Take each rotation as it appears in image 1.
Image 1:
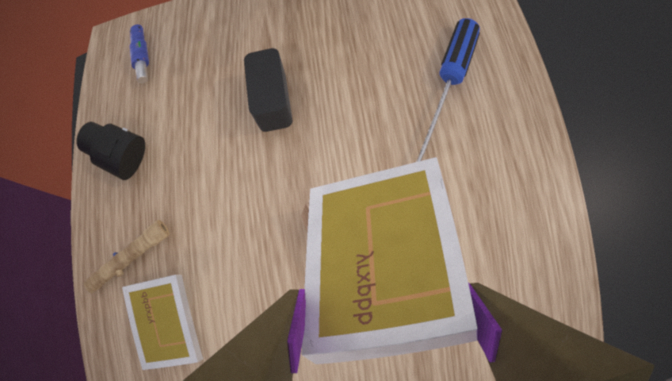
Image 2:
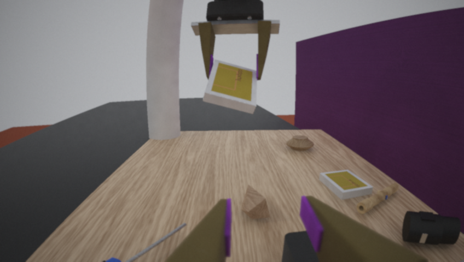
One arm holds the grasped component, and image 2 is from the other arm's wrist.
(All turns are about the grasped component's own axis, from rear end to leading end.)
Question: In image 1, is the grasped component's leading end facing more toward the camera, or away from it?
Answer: Away

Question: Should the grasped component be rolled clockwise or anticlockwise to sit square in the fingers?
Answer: Clockwise

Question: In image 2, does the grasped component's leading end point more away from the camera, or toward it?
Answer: Toward
